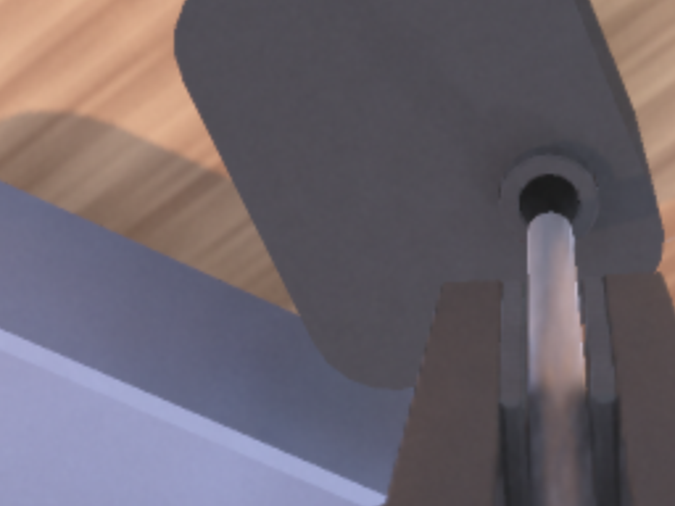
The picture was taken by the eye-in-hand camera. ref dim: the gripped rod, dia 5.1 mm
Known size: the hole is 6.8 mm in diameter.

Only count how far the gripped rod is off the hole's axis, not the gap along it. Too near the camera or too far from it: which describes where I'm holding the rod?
Too far from it.

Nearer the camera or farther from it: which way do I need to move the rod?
Nearer the camera.

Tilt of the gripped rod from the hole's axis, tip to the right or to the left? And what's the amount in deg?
Right, 0.1°

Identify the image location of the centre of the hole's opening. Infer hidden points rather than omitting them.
(549, 203)

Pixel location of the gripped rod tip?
(550, 232)

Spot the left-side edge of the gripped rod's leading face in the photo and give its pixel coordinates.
(531, 233)

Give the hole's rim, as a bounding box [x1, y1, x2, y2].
[519, 175, 579, 232]

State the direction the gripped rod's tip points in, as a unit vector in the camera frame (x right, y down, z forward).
[-0.03, -0.32, 0.95]

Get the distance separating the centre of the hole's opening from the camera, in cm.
18.1 cm

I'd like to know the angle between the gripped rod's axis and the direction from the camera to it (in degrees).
20.3°

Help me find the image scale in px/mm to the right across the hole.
8.9

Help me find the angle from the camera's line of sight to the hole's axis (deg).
19.3°

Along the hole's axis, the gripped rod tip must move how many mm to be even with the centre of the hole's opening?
0.2 mm

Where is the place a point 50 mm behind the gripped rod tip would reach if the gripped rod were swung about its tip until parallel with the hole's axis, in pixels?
(560, 439)

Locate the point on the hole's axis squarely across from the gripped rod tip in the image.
(549, 204)

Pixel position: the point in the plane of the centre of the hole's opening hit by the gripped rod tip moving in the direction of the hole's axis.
(549, 231)
